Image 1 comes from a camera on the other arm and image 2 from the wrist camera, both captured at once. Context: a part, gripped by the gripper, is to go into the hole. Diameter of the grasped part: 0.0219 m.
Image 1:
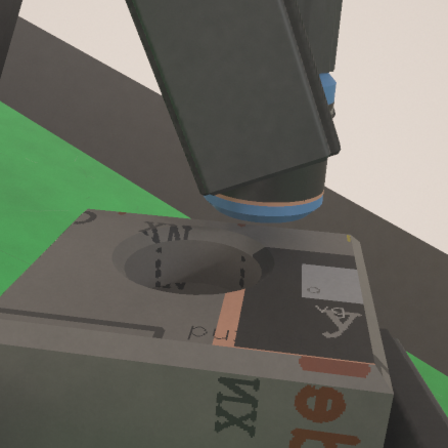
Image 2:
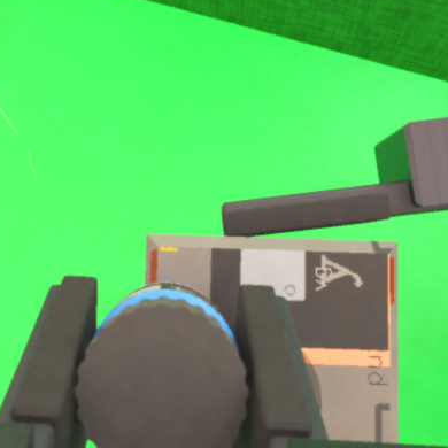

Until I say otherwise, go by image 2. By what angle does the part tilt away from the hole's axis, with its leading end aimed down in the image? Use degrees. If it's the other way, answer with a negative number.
0

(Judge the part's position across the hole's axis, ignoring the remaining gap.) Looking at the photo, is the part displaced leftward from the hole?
Yes

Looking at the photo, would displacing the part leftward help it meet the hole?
No

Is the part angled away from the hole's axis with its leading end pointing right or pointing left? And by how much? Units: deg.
0 degrees

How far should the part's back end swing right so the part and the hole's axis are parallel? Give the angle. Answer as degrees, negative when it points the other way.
0

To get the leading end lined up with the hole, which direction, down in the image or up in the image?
Down
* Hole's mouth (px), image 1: (193, 256)
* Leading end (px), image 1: (261, 205)
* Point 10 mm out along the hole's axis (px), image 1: (196, 199)
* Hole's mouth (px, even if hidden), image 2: (246, 400)
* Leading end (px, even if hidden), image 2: (165, 344)
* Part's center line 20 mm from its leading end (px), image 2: (163, 365)
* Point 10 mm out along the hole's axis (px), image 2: (253, 414)
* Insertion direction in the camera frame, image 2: [0.01, 0.11, 0.99]
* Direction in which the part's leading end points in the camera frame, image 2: [0.01, 0.10, 0.99]
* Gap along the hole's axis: 4.8 mm
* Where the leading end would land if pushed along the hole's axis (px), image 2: (165, 340)
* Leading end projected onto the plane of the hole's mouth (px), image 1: (259, 229)

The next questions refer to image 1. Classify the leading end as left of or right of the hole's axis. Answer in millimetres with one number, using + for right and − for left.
11.3

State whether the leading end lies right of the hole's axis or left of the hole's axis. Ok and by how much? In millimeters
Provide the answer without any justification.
11.3 mm right

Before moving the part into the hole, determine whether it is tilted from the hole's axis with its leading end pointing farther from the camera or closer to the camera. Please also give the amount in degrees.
0 degrees
